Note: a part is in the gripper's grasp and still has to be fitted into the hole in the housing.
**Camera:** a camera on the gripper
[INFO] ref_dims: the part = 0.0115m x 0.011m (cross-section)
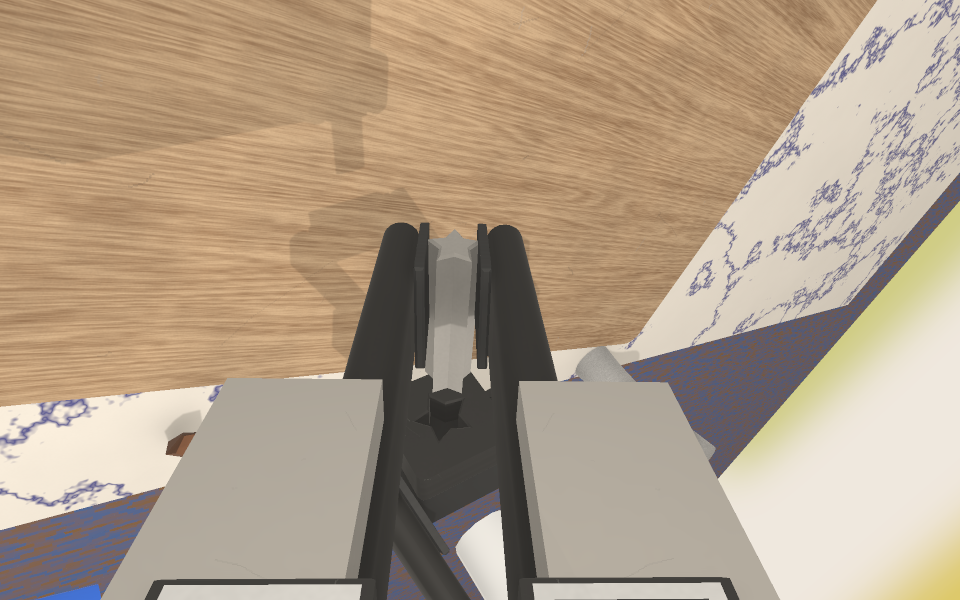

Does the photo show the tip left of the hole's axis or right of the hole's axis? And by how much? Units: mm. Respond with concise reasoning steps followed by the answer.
Tip at (447, 378), hole at (442, 416)
Gap along the axis ≈ 14.3 mm
Pushed straight in, it lands at (447, 412)
Its miss has a component of 4.2 px right
Scale that way ≈ 3.76 px/mm
Offset = 4.2 / 3.76 = 1.1 mm
Final answer: Right, 1.1 mm

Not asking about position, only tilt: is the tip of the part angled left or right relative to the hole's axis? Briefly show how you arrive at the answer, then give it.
Tip at (447, 378)
30 mm back along its center line: (452, 290)
If it were straight, that would be at (448, 291)
The difference has a component of 4.1 px right
At about 4.6 px/mm, that's 4.1 / 4.6 = 0.9 mm
Its back end leans asin(0.9 / 30) = 2° that way, so its tip points left
Final answer: Left

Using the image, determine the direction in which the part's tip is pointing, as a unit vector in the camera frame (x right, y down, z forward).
[-0.07, 0.73, 0.68]

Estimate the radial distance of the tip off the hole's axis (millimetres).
1.5 mm
